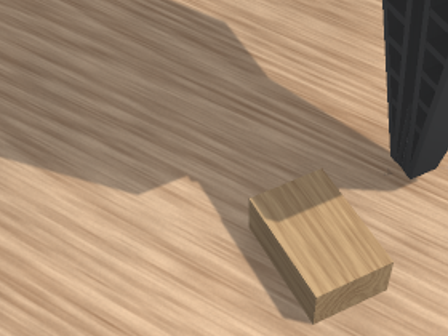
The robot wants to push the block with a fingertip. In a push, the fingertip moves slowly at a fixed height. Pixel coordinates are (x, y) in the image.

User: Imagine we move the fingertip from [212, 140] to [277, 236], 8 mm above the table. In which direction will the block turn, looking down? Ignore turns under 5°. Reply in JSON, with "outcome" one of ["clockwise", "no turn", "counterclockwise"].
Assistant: {"outcome": "counterclockwise"}
